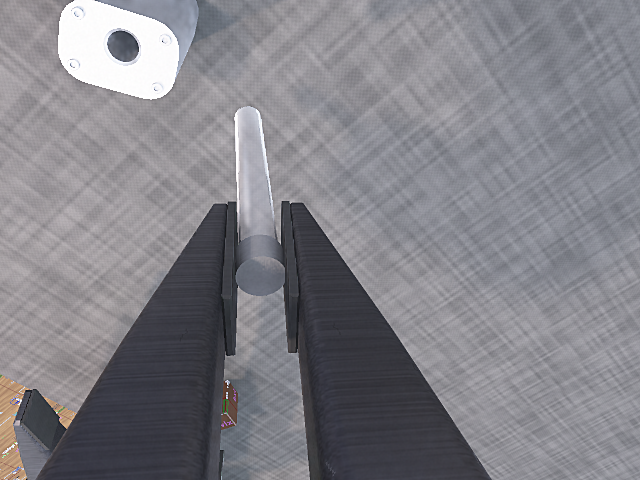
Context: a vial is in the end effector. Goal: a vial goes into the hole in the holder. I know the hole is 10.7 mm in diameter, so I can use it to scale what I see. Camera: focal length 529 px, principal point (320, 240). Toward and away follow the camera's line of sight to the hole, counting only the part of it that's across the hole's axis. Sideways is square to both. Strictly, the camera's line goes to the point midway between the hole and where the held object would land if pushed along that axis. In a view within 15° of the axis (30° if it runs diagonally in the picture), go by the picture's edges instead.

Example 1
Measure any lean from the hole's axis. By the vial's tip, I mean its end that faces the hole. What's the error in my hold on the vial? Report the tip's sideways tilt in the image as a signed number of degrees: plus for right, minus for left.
-3°
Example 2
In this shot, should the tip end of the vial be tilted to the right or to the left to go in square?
It should be tilted to the right.
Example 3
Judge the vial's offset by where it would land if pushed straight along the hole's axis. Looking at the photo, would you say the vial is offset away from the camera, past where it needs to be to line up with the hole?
Yes
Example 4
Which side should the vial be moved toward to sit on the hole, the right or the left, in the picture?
left
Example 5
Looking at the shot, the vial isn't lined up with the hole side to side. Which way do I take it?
Left
